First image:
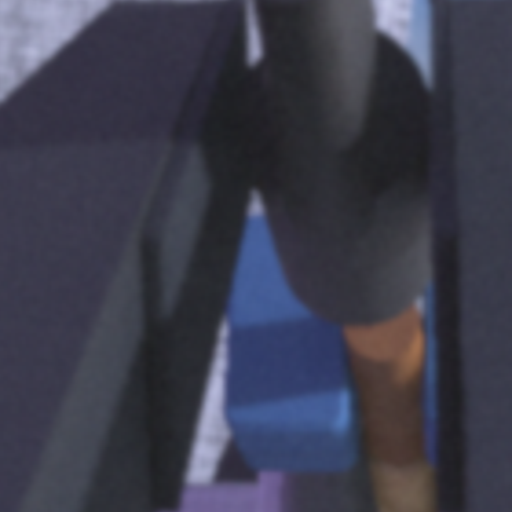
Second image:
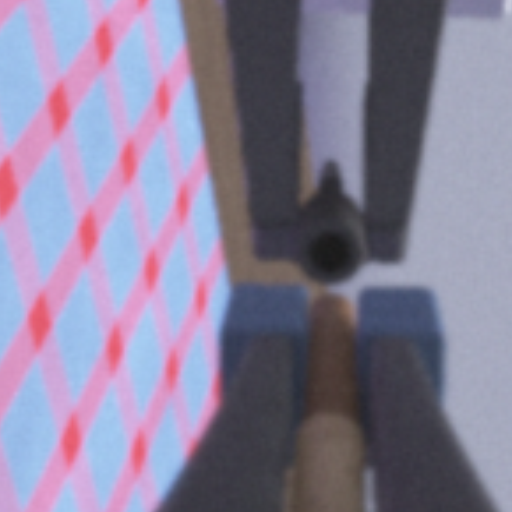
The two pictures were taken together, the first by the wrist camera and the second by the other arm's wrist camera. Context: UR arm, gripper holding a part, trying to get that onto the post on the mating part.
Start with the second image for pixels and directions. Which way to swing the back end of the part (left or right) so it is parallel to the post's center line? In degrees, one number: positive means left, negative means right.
0

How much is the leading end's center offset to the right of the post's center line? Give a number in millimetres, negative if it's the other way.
-0.6

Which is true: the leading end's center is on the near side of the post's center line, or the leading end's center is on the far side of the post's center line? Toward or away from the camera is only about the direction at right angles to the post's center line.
near side

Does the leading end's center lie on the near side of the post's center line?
yes

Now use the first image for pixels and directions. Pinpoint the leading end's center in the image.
[358, 244]

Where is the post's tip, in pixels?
[381, 318]

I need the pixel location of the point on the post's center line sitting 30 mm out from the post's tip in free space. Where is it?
[363, 198]

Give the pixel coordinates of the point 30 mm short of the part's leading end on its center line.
[325, 64]

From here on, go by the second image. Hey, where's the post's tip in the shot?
[332, 314]

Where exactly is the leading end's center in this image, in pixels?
[330, 253]

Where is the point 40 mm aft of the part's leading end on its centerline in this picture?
[330, 198]

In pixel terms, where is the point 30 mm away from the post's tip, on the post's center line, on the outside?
[333, 255]

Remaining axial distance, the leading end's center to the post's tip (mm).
25.5 mm

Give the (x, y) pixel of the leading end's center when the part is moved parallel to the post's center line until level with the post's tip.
[328, 302]

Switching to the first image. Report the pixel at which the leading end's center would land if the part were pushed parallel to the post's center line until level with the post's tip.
[374, 340]
